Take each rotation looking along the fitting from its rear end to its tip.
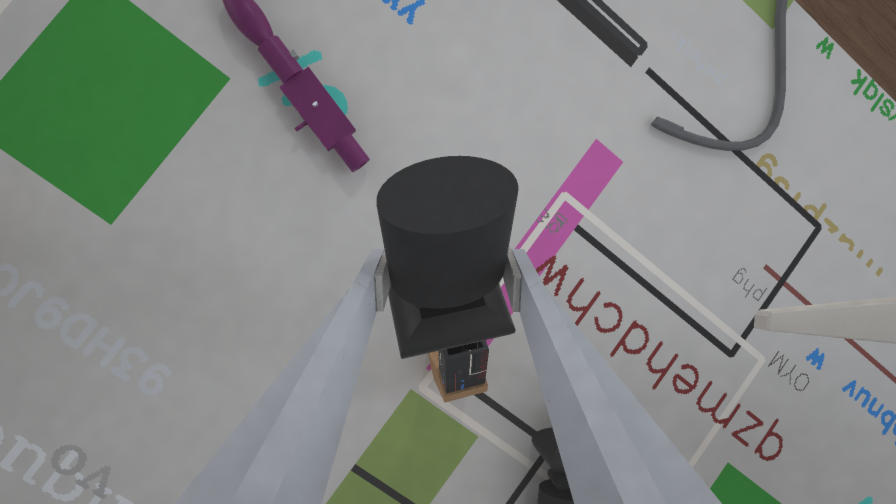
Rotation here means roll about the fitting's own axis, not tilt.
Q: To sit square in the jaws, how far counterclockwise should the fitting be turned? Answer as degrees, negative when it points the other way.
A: -14
